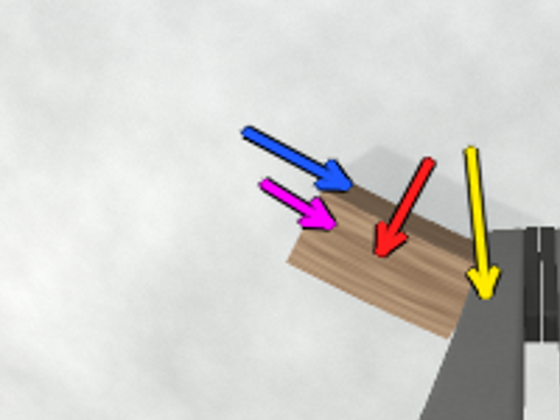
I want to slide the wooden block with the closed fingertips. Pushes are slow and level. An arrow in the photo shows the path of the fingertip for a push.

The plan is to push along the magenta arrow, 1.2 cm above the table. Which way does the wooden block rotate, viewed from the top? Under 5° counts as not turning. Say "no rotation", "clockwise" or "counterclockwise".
no rotation
